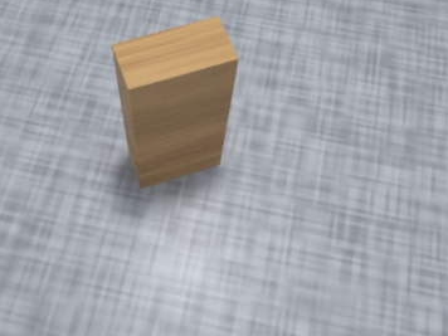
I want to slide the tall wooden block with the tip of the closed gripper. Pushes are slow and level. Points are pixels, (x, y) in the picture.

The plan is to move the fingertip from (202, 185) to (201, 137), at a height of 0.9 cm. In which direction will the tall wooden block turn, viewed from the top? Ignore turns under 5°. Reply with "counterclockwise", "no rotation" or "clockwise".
counterclockwise
